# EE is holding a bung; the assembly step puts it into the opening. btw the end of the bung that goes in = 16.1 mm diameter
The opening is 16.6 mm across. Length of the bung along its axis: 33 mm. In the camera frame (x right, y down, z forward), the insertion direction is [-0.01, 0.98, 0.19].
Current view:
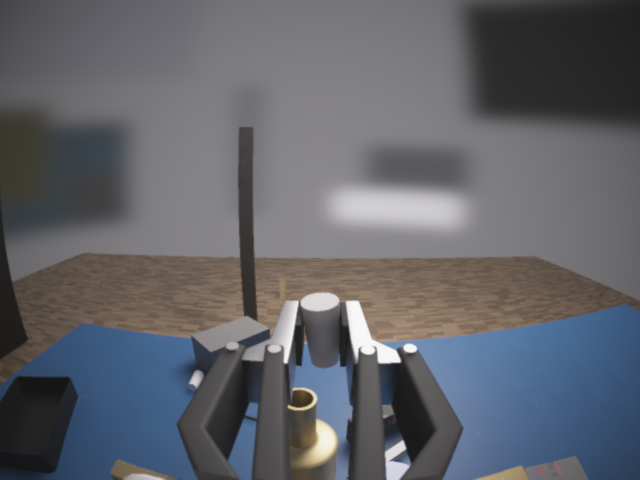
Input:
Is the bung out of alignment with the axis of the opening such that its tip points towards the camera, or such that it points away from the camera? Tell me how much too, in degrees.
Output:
away, 5°

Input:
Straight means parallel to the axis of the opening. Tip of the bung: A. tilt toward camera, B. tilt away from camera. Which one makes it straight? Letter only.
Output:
A

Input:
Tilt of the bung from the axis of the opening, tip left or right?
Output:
right

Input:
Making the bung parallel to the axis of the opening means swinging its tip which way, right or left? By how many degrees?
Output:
left, 5°

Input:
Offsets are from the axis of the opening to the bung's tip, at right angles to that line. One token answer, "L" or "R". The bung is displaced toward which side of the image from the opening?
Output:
R

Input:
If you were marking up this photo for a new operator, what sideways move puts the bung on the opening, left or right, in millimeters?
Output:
Left, 13.6 mm

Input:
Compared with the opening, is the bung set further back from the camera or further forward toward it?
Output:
Further forward

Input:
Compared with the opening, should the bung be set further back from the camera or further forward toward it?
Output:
Further back

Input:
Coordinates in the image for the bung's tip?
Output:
[324, 359]

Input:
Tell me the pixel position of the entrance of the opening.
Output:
[299, 398]

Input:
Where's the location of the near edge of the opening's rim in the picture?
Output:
[298, 408]

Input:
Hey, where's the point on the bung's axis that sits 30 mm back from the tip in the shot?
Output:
[320, 307]

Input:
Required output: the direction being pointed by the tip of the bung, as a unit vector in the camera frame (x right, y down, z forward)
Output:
[0.08, 0.96, 0.28]

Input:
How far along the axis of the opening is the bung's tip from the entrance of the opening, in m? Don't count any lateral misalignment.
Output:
0.0327 m

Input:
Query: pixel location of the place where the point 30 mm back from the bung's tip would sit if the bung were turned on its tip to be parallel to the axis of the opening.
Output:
[326, 305]

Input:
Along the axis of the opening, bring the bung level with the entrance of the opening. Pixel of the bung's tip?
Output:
[323, 406]

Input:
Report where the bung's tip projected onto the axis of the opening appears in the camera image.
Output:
[298, 351]
